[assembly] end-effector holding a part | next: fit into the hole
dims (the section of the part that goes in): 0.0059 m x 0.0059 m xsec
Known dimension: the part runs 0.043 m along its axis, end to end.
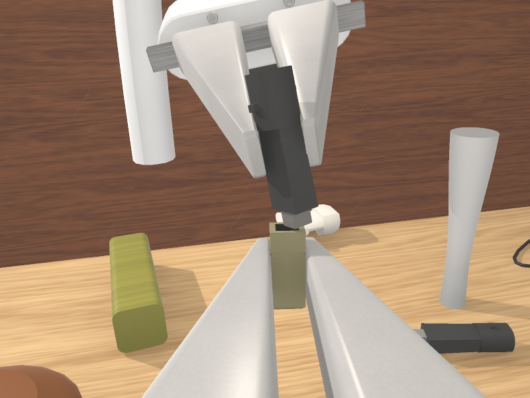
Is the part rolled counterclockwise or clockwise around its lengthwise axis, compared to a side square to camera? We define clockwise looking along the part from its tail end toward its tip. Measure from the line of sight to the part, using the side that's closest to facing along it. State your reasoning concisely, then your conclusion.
Across its tip, its midline runs from (289, 227) to (306, 221)
Square to the camera, that would run from (287, 226) to (308, 222)
So it's rolled about 31° counterclockwise
Answer: counterclockwise

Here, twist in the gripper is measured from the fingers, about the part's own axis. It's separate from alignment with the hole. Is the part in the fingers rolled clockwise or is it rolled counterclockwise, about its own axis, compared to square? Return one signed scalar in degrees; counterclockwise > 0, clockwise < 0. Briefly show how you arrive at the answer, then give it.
Across its tip, its midline runs from (289, 227) to (306, 221)
Square in the fingers, that would run from (287, 226) to (308, 222)
So it's rolled about 29° counterclockwise
Answer: 29

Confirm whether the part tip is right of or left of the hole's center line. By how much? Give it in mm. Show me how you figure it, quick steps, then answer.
Tip at (298, 224), hole at (286, 227)
Gap along the axis ≈ 1.7 mm
Pushed straight in, it lands at (298, 230)
Its miss has a component of 11.1 px right
Scale that way ≈ 3.48 px/mm
Offset = 11.1 / 3.48 = 3.2 mm
Answer: right, 3.2 mm

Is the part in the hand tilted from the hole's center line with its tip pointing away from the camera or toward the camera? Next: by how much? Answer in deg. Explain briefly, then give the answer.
If it were straight, the part would be seen about 73° from end-on
It's seen about 72° from end-on
Its tail end leans 73 - 72 = 1° toward the camera, so its tip points away from the camera
Answer: away, 1 degree

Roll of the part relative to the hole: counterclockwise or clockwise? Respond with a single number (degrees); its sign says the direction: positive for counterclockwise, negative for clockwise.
29

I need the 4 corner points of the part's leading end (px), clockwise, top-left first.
(283, 225), (300, 219), (312, 222), (295, 229)

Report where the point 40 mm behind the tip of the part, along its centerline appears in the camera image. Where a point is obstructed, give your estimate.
(270, 81)

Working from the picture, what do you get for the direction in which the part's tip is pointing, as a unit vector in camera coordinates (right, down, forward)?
[0.20, 0.95, 0.24]
